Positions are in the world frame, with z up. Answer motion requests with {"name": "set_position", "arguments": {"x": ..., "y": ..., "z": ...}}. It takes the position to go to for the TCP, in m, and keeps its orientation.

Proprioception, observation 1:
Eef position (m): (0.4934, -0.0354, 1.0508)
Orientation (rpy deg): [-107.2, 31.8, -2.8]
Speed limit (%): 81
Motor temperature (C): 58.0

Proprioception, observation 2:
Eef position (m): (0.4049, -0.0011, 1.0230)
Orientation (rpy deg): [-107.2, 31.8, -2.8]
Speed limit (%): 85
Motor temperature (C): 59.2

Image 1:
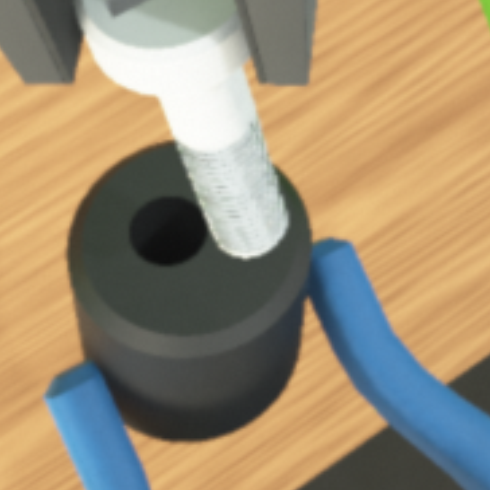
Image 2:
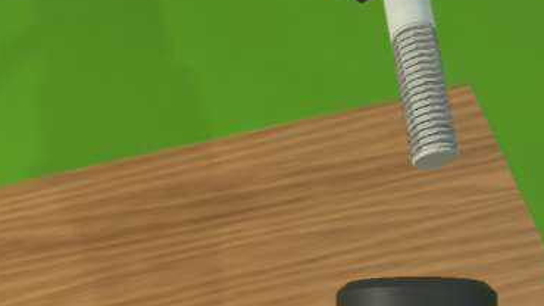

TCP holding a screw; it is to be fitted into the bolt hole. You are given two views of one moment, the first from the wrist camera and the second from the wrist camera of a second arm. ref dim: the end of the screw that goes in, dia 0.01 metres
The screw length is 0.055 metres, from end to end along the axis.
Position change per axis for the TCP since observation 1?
(-0.0885, 0.0343, -0.0278)
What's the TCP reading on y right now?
-0.0011
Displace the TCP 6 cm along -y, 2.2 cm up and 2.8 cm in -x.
{"name": "set_position", "arguments": {"x": 0.3769, "y": -0.0611, "z": 1.0450}}
